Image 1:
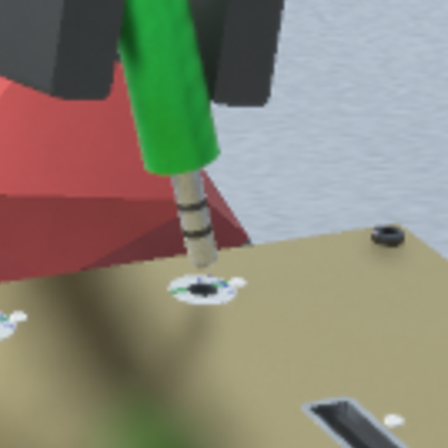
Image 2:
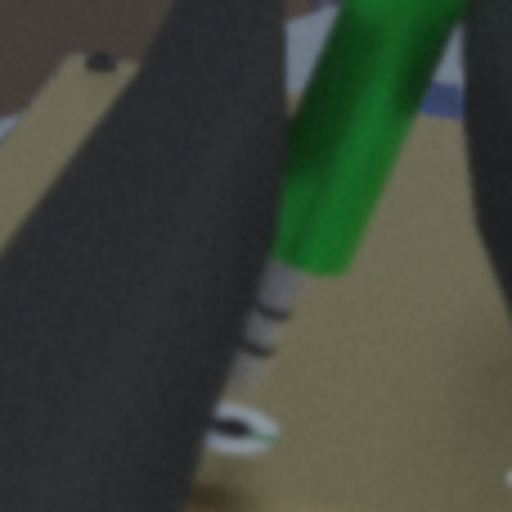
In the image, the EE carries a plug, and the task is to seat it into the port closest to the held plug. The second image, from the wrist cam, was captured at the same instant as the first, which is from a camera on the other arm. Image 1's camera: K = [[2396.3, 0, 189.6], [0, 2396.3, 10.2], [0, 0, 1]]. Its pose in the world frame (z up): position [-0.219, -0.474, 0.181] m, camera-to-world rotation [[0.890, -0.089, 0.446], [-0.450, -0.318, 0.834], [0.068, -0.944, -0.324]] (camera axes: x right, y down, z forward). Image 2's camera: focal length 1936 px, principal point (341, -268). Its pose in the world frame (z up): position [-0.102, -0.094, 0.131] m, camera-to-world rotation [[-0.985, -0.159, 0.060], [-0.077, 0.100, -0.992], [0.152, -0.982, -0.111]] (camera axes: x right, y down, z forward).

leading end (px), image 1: (204, 263)
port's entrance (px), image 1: (202, 290)
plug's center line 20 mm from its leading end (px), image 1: (172, 111)
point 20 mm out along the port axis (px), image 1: (214, 135)
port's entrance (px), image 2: (230, 427)
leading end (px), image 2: (236, 387)
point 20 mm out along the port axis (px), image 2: (266, 192)
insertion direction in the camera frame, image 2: [-0.15, 0.98, 0.11]
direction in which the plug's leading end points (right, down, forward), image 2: [-0.37, 0.90, 0.22]
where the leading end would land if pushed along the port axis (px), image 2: (230, 428)
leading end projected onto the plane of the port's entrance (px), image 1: (202, 290)
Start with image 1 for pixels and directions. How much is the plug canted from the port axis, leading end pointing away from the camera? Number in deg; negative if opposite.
+2
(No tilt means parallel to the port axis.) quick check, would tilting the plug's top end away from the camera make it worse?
no
